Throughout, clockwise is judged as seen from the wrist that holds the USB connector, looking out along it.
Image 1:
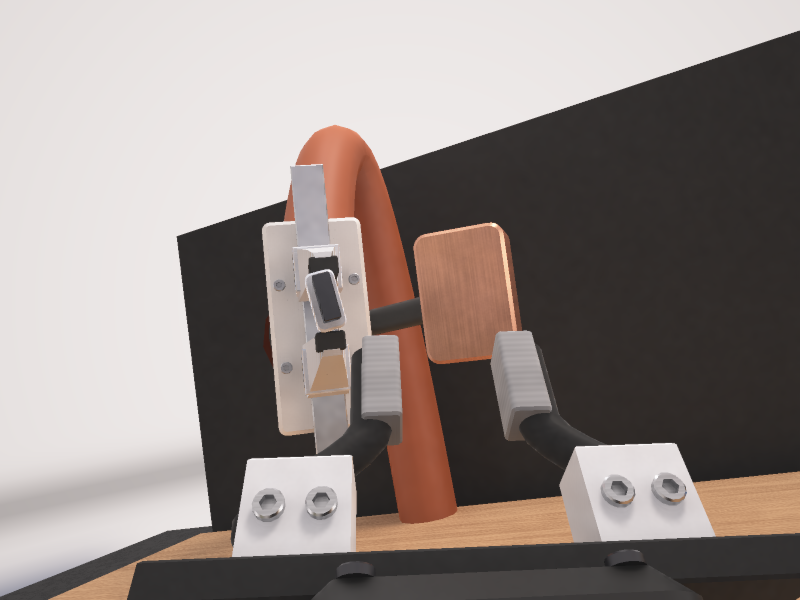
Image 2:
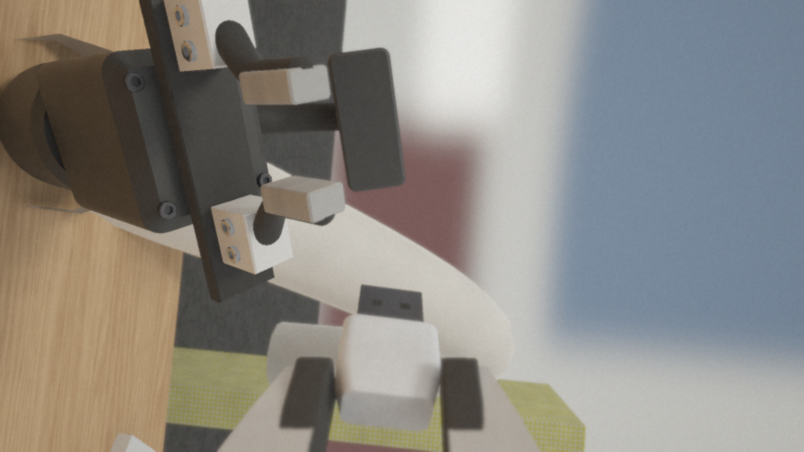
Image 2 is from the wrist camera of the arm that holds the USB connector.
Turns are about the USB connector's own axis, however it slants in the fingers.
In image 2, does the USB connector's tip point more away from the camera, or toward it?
away

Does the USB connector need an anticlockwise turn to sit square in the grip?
yes

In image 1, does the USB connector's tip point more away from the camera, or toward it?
toward
